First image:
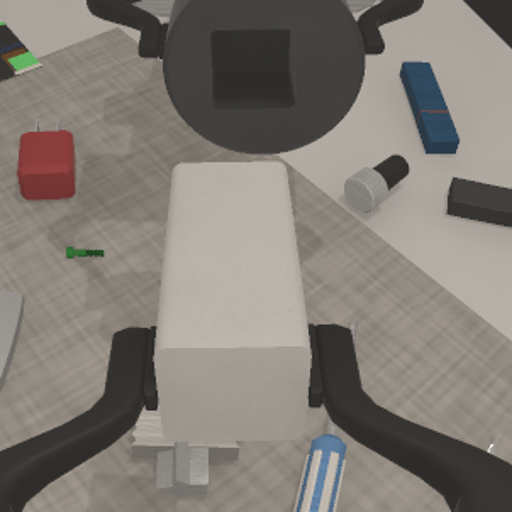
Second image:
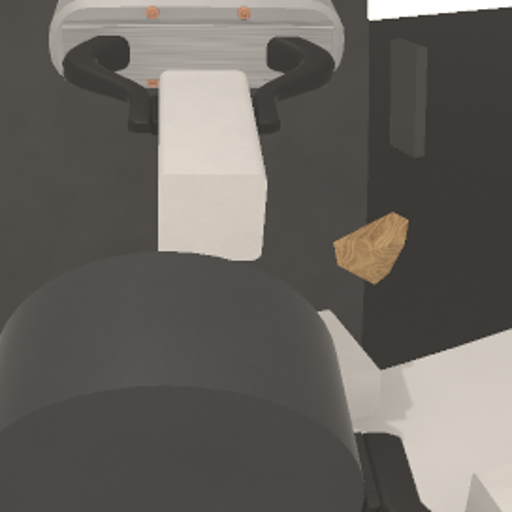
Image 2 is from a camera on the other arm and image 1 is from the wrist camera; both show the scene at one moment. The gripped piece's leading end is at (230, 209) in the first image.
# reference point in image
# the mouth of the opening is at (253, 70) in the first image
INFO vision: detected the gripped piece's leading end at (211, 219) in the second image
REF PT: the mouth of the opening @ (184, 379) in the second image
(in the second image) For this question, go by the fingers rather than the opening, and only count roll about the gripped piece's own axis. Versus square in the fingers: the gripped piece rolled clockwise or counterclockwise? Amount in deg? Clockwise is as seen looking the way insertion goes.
0.0°
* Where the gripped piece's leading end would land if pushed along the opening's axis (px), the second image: (225, 406)
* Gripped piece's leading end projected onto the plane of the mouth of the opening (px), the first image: (228, 93)
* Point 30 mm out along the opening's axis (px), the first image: (257, 113)
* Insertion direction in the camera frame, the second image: [0.00, 0.52, -0.85]
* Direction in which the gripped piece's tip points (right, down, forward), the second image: [0.00, 0.52, -0.85]
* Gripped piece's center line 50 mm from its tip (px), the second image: (204, 127)
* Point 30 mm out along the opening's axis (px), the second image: (182, 281)
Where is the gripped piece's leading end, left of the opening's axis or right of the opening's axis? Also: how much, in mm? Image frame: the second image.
Right, 7.9 mm
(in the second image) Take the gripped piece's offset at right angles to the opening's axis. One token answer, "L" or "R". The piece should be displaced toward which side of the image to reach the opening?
L
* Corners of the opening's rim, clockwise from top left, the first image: (208, 30), (298, 29), (296, 107), (211, 109)
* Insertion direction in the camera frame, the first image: [0.00, -0.45, 0.89]
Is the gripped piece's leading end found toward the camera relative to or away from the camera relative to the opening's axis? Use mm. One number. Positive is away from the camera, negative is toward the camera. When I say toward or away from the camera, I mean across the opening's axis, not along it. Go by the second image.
8.8
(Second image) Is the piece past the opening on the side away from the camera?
Yes
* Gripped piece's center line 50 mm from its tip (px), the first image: (232, 352)
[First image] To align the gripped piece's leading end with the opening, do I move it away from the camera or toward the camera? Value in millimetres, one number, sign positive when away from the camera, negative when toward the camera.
-7.9
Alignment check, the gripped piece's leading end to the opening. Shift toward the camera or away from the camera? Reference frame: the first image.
Toward
